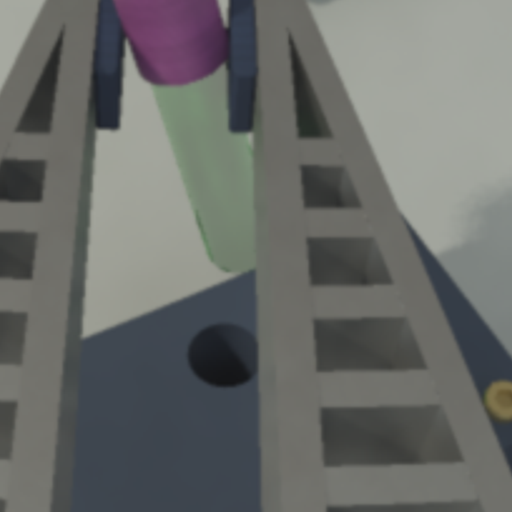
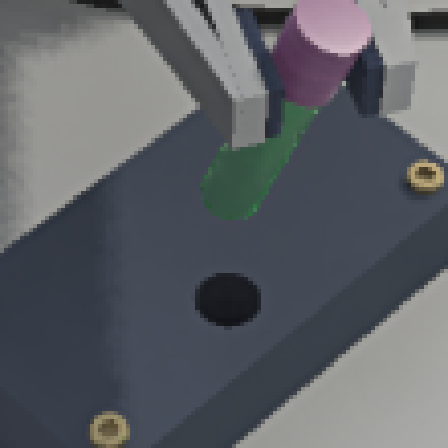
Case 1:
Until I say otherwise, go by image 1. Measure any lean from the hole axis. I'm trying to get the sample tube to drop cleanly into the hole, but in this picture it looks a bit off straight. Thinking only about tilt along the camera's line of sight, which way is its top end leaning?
Away from the camera
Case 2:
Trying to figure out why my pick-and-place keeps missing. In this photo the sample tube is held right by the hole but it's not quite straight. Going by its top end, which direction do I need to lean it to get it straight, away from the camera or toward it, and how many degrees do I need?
Toward the camera, 8.2°
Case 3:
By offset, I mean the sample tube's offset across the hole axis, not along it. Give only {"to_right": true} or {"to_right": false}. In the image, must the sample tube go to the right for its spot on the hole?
{"to_right": false}
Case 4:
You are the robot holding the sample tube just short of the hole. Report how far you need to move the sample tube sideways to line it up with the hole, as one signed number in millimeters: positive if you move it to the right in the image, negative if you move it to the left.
-0.9 mm
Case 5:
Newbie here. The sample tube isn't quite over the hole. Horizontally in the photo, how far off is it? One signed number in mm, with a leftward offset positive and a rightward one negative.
-0.9 mm
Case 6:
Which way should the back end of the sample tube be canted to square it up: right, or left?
It should be canted right.
